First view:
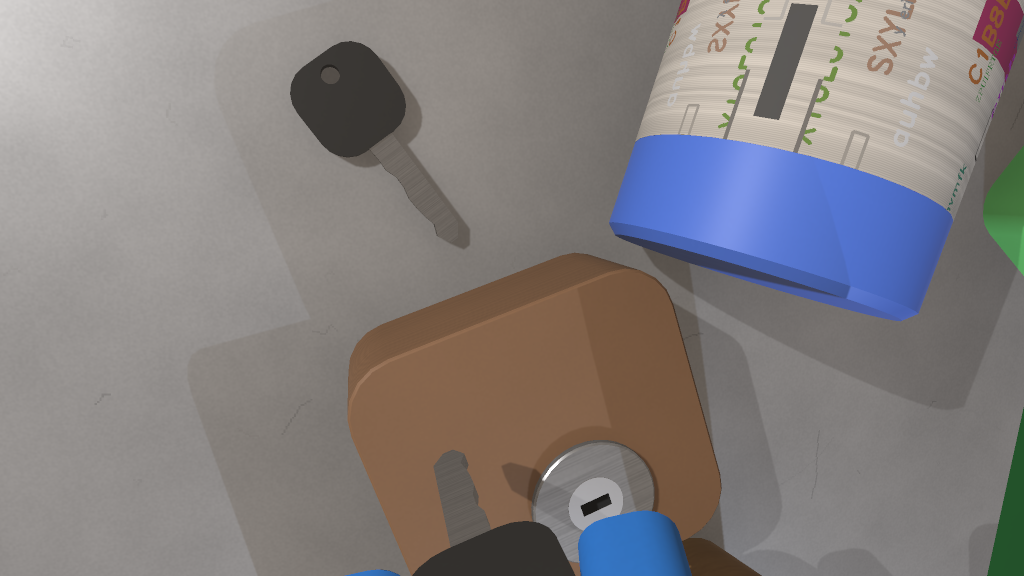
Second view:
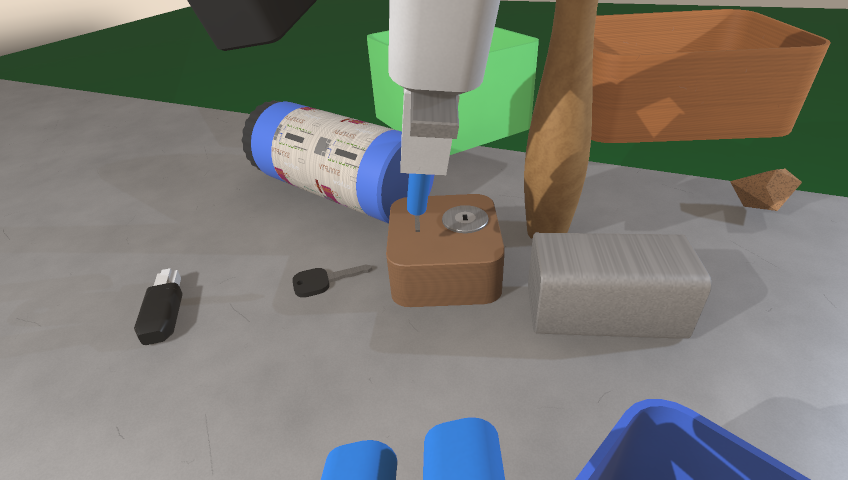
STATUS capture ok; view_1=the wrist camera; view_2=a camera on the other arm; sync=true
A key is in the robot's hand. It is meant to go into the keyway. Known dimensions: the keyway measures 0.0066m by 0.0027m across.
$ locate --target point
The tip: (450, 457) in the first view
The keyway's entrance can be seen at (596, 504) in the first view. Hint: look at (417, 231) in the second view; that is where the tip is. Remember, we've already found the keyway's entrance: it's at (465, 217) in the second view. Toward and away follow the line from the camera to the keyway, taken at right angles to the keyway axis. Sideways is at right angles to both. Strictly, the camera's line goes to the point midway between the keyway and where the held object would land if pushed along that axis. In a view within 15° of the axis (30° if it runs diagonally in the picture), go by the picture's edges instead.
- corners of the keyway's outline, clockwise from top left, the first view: (580, 505), (608, 492), (611, 503), (583, 516)
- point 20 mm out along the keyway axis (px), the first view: (637, 559)
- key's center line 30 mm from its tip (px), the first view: (478, 560)
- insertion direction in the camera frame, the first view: [-0.24, -0.16, 0.96]
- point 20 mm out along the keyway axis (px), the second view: (465, 188)
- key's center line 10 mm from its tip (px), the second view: (417, 215)
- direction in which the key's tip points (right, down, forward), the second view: [0.02, 0.78, 0.62]
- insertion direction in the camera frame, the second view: [0.05, 0.80, 0.60]
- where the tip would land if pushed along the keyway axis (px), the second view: (418, 244)
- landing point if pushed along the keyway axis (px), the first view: (443, 437)

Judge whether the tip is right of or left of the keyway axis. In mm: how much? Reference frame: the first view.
left, 19 mm

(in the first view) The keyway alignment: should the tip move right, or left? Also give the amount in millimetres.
right, 19 mm

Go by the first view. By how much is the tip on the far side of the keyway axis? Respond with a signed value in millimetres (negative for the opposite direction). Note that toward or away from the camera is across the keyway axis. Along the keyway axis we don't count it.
-31

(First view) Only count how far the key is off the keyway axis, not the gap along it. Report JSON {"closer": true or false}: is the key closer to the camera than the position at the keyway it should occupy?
{"closer": true}

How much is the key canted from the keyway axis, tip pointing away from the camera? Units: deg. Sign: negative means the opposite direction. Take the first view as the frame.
-1

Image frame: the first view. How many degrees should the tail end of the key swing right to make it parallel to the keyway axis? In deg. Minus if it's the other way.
2

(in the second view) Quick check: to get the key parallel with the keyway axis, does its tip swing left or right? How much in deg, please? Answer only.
right, 2°
